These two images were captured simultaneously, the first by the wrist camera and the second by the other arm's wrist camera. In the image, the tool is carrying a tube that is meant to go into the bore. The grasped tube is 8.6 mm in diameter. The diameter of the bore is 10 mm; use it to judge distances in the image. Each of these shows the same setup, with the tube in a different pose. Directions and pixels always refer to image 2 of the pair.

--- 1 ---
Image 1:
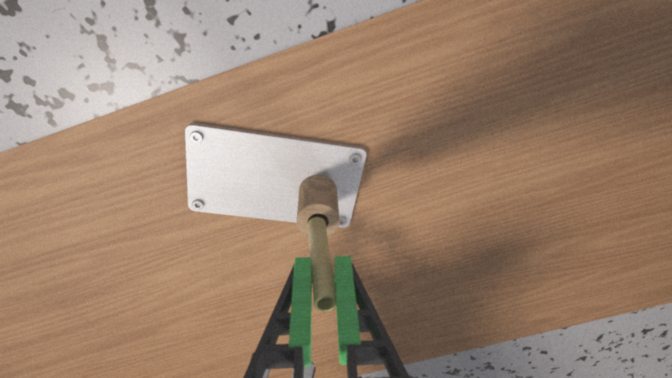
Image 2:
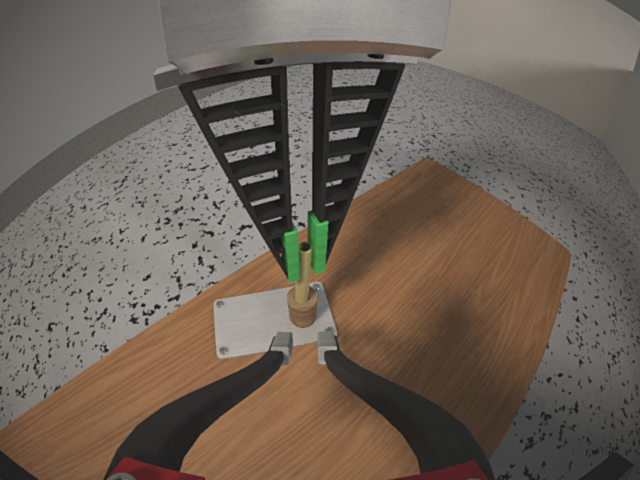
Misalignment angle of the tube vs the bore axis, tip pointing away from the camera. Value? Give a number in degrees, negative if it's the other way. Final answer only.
-3
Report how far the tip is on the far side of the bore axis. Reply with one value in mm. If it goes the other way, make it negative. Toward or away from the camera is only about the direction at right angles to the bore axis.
-1
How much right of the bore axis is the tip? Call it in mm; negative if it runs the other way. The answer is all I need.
0

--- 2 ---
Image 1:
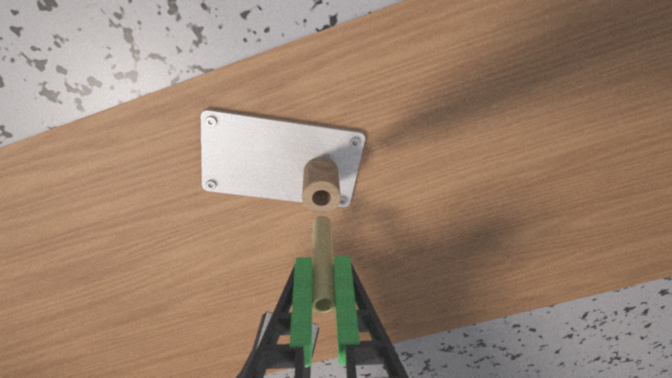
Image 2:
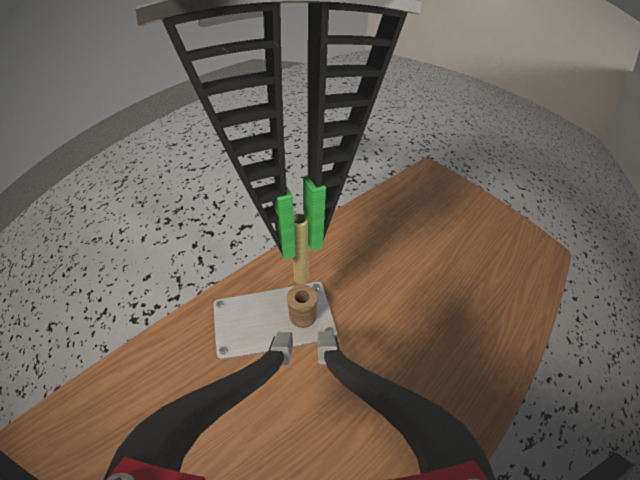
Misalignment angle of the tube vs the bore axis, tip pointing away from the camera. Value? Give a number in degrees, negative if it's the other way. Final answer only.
0
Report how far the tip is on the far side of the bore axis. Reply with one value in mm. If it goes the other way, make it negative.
0
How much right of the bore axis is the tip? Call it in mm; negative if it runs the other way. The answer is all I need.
0

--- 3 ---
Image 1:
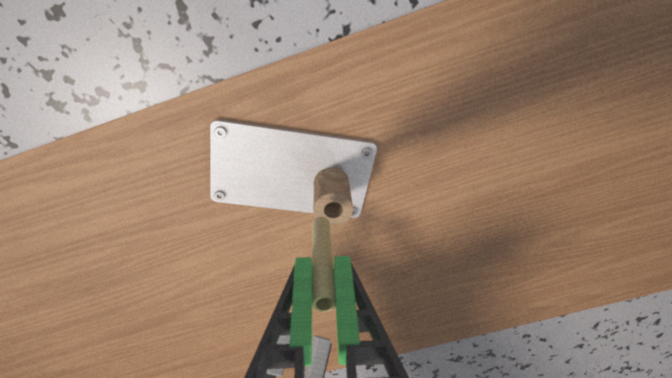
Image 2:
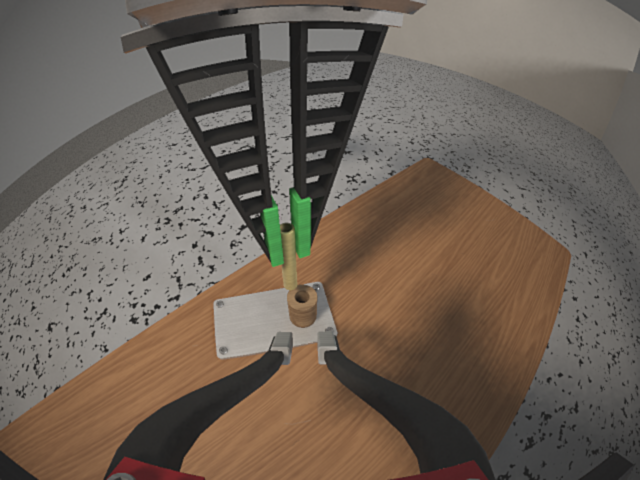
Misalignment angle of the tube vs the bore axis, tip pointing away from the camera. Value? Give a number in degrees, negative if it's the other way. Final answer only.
-1
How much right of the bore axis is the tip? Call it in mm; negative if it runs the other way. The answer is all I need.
-7

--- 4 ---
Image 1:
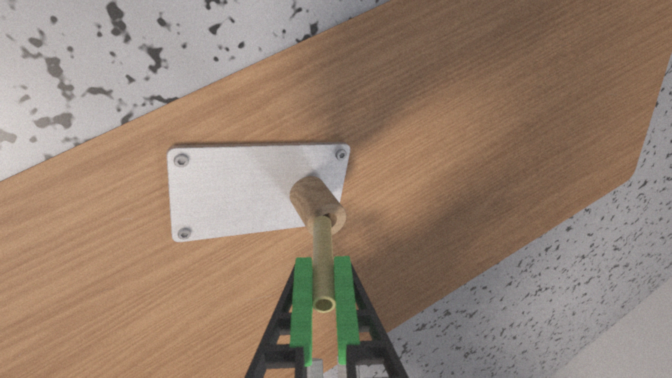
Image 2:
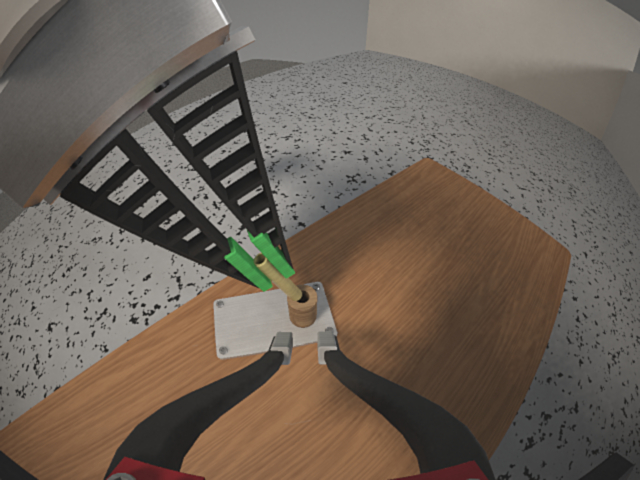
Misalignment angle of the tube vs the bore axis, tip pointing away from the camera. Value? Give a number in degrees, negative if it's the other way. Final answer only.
6
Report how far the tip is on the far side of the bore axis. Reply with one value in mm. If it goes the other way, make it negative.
0
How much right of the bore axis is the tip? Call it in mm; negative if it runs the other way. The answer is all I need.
-4
